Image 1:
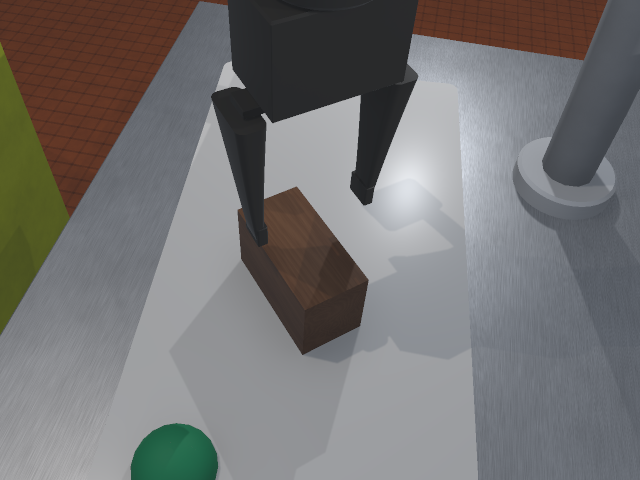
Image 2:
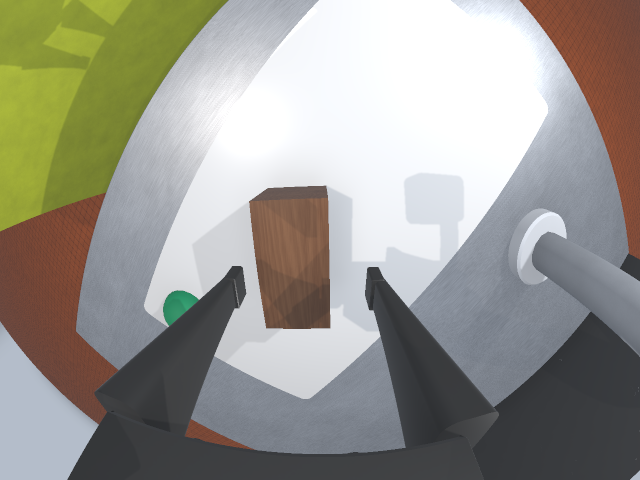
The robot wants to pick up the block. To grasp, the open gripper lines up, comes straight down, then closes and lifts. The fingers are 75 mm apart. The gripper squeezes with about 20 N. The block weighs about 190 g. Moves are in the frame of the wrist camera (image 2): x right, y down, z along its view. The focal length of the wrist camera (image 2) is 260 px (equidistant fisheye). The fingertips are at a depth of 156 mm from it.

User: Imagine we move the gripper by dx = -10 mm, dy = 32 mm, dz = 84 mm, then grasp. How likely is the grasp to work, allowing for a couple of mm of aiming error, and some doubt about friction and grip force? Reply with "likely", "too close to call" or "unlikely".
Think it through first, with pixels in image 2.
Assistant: Open fingertips: [260, 299] and [338, 300]
Their height above the table: 15 mm
Way in: clear.
The fingers overlap it by 46 mm from their tips.
Width at the pads: 50 mm
Once gripped, the pads press on it head-on.
Weight: about 190 g
Center of mass: [296, 254], 50 mm horizontally from the middle of where it's gripped
The pads can hold that.
Answer: likely
